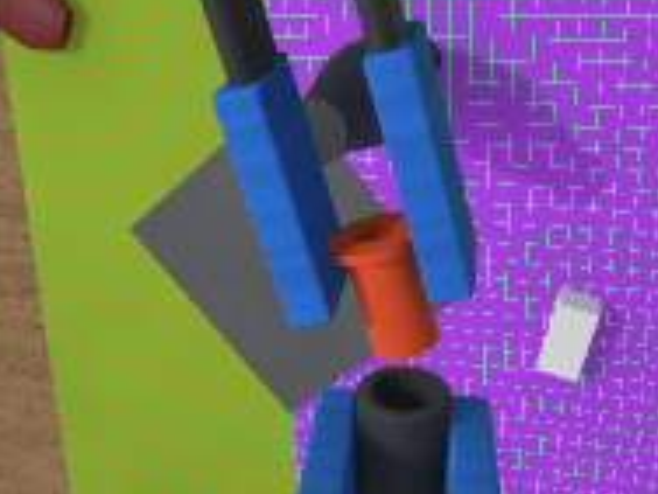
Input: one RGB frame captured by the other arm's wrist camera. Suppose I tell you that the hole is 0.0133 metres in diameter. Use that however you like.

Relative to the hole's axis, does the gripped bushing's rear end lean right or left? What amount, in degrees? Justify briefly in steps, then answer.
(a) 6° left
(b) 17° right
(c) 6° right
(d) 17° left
Tip at [406, 342]
20 mm back along its center line: [379, 250]
If it were straight, that would be at [410, 248]
The difference has a component of 31.1 px left
At about 5.5 px/mm, that's 31.1 / 5.5 = 5.7 mm
Its rear end leans asin(5.7 / 20) = 17° that way, so its tip points right
=> d
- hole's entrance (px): [404, 390]
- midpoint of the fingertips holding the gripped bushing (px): [387, 283]
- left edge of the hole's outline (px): [370, 389]
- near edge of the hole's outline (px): [403, 411]
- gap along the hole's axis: 11.0 mm
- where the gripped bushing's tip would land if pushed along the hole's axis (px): [404, 390]
